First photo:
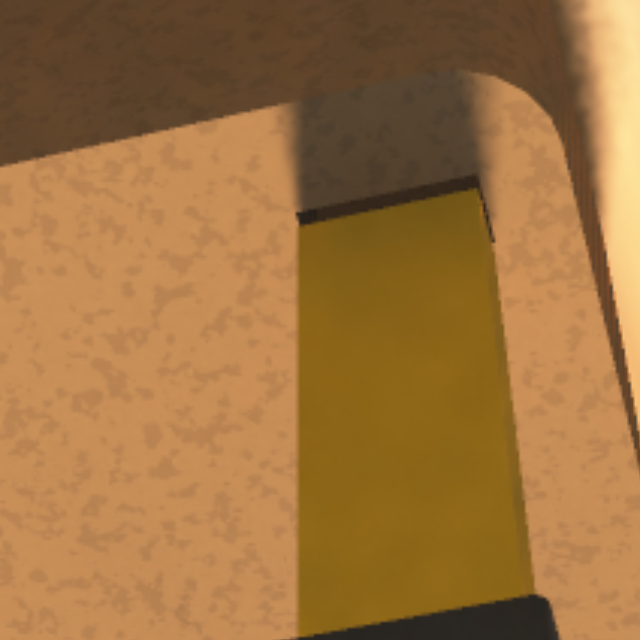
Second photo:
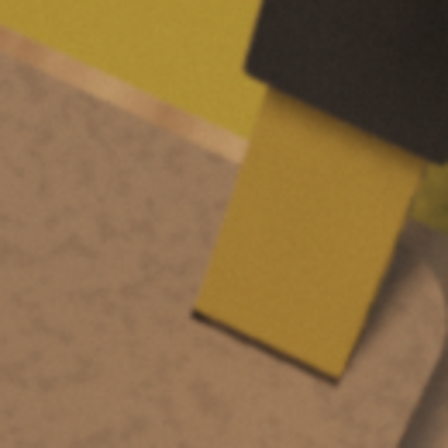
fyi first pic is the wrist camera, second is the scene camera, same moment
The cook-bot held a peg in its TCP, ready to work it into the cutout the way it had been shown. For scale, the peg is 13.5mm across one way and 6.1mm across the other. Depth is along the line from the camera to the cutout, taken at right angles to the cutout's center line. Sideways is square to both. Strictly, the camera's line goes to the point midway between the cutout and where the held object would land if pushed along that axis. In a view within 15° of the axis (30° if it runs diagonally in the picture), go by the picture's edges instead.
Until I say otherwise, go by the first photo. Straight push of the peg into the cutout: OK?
Yes. It's lined up and straight, so push it straight in.

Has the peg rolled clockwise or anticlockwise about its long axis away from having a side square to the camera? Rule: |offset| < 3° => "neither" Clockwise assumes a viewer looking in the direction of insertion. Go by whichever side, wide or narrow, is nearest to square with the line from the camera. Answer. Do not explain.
anticlockwise
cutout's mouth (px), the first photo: (395, 227)
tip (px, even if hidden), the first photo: (396, 236)
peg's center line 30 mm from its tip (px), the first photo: (413, 512)
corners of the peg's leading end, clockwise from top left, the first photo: (306, 226), (471, 191), (485, 245), (323, 279)
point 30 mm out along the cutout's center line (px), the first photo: (410, 501)
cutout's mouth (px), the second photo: (277, 323)
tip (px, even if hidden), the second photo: (279, 317)
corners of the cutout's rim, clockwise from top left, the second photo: (218, 258), (366, 329), (337, 388), (188, 317)
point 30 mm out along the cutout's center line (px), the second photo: (339, 149)
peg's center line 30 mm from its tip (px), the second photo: (343, 143)
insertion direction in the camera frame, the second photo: [-0.08, 0.54, 0.84]
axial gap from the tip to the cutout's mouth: 1.1 mm
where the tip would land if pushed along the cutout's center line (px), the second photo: (277, 323)
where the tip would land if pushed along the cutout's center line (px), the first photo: (396, 227)
